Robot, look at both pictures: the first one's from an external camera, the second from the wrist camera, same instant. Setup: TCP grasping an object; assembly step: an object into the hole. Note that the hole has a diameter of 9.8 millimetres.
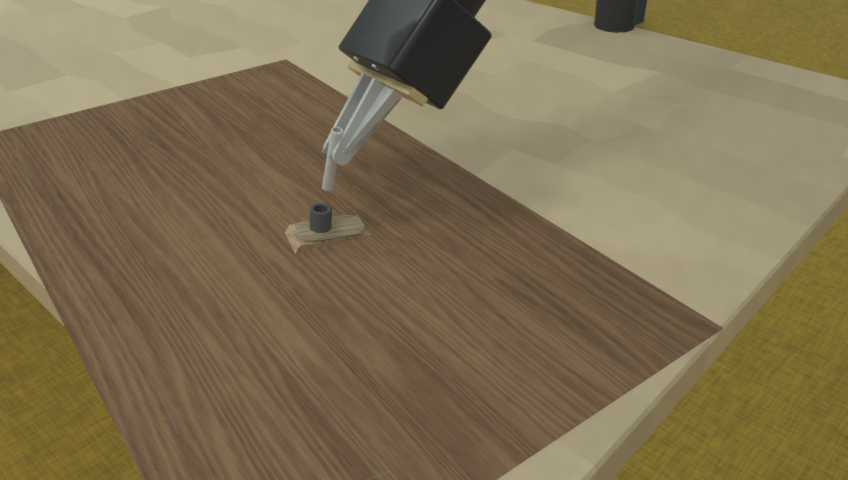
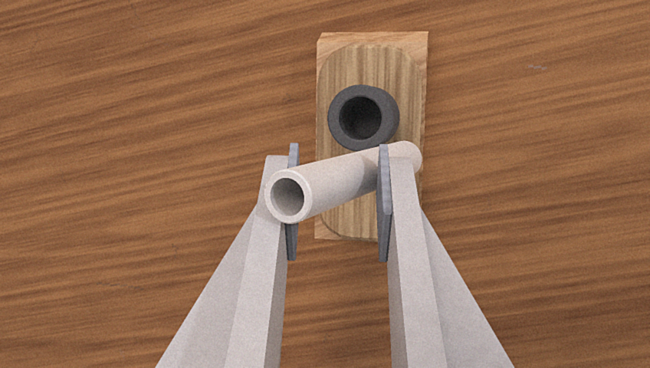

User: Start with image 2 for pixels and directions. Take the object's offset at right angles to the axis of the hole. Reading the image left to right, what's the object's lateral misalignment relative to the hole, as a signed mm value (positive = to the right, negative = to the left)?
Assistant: +11 mm
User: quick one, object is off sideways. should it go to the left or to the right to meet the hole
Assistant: to the left
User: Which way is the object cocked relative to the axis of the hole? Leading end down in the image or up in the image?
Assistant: Up
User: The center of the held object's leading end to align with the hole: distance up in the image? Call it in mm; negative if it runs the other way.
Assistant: +8
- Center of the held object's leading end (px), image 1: (327, 187)
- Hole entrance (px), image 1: (320, 208)
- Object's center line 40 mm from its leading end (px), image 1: (335, 141)
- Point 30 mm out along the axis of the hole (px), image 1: (321, 169)
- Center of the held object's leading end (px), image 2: (404, 159)
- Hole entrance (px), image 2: (359, 118)
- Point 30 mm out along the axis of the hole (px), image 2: (333, 121)
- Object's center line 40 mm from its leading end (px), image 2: (318, 186)
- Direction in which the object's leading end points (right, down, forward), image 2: [0.44, -0.14, 0.89]
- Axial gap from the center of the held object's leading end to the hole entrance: 9 mm
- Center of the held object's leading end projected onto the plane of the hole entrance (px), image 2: (407, 155)
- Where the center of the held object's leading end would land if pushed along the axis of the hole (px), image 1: (327, 199)
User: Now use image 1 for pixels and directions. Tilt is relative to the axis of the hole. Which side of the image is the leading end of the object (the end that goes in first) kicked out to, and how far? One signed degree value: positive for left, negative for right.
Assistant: 6°
